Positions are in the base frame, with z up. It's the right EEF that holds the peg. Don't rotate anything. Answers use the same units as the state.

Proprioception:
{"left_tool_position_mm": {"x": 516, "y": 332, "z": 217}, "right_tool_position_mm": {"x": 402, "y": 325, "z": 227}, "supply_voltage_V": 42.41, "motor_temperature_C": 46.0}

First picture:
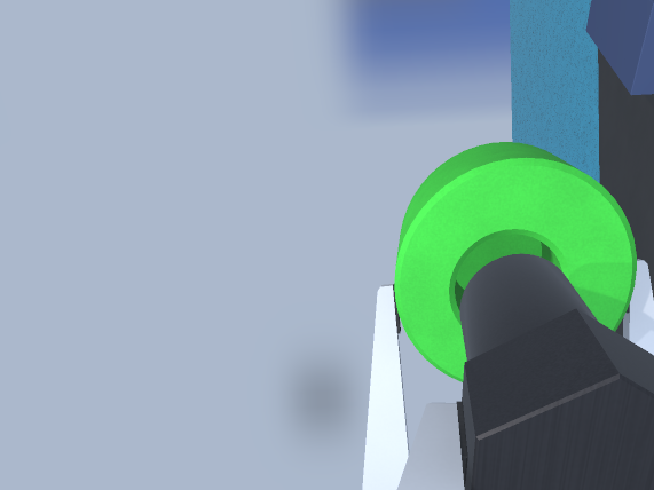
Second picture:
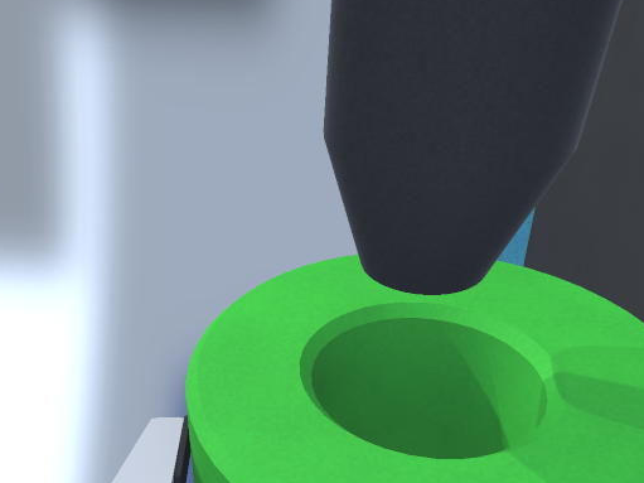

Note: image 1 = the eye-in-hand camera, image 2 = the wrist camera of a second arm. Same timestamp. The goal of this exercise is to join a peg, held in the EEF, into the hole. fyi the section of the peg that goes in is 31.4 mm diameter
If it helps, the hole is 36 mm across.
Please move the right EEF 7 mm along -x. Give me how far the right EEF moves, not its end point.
{"x": -7, "y": 0, "z": 0}
